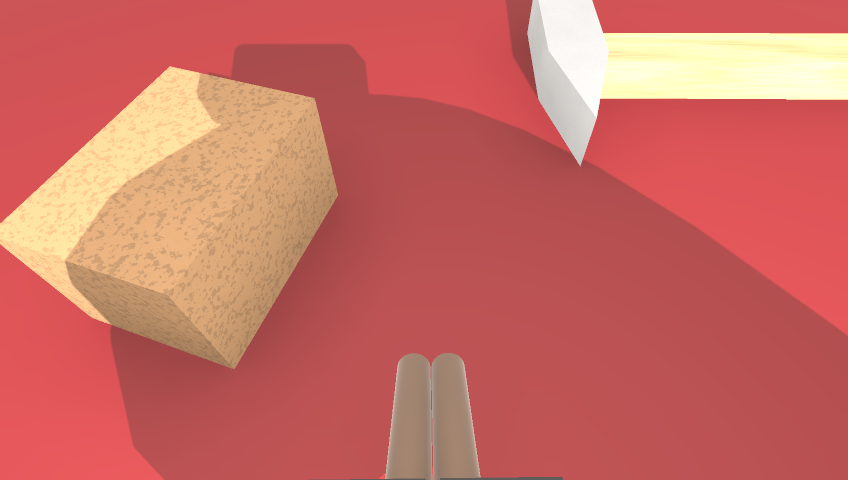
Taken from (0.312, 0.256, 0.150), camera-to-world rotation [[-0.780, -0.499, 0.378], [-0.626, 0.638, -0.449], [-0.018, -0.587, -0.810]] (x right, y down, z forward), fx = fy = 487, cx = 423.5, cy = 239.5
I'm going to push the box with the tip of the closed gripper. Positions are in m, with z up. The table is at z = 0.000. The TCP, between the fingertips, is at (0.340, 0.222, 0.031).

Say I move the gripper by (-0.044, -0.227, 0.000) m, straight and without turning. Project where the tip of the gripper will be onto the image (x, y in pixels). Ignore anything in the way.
(842, 32)

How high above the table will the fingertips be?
0.031 m

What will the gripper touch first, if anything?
Nothing

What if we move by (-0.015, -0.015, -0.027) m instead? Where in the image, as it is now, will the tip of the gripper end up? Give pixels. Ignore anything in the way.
(501, 399)

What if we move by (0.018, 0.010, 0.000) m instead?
(353, 363)
